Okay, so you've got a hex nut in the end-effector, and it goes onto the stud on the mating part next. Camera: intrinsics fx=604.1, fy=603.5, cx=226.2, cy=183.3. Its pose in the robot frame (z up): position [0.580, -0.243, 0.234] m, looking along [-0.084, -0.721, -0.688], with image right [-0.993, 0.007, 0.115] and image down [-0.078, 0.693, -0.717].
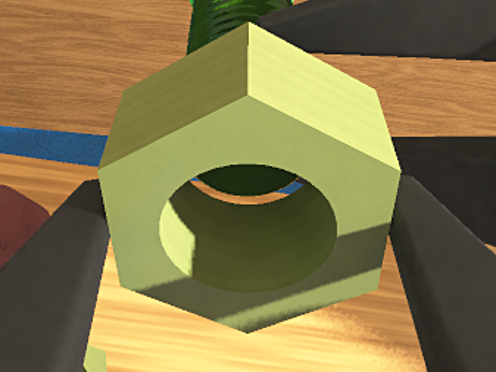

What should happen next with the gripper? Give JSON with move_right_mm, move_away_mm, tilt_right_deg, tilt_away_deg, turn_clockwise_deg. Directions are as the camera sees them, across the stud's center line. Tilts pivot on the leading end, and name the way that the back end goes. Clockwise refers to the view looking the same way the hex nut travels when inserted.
{"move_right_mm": 0.0, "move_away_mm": 0.1, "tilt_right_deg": 2, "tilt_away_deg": 0, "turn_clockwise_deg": 0}

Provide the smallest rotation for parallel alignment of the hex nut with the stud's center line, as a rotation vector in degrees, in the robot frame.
[0, 0, 2]

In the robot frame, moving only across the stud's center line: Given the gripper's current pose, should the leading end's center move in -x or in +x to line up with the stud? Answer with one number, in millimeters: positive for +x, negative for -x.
0

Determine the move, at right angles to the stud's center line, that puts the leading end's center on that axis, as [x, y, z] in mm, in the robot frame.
[0.0, 0.0, -0.1]
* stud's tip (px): (248, 146)
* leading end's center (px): (248, 148)
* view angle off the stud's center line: 35.5 degrees
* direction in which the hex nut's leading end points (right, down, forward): [0.03, -0.63, 0.78]
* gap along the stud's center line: 1 mm
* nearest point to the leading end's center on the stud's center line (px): (248, 148)
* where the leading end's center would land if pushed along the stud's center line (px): (248, 145)
